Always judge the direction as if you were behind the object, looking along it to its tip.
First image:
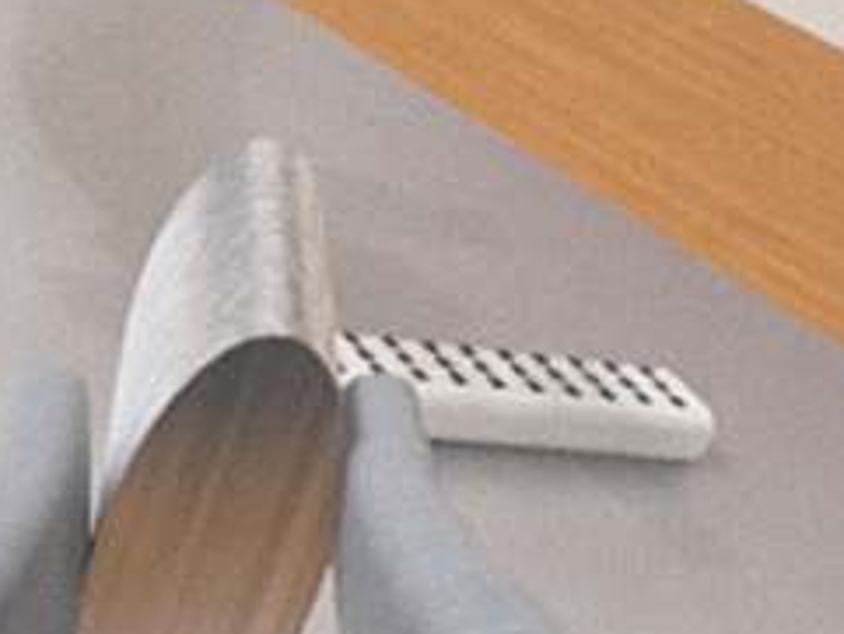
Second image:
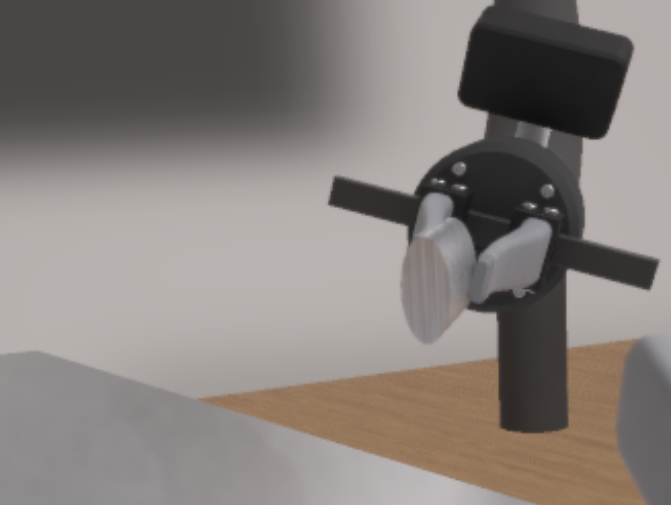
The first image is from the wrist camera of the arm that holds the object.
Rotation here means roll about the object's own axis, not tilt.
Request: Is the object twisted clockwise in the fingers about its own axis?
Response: Yes
